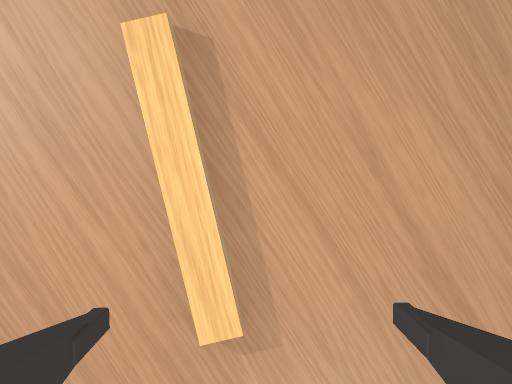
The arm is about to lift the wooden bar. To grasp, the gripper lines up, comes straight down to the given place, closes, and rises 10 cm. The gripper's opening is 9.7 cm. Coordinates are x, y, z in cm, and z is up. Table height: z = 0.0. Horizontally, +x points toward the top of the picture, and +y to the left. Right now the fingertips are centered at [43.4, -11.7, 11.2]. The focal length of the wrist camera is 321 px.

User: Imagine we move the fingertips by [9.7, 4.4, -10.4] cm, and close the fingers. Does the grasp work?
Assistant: Yes

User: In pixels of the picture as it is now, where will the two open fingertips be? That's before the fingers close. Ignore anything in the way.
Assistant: [108, 99] and [258, 98]

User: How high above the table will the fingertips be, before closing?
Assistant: 0.8 cm
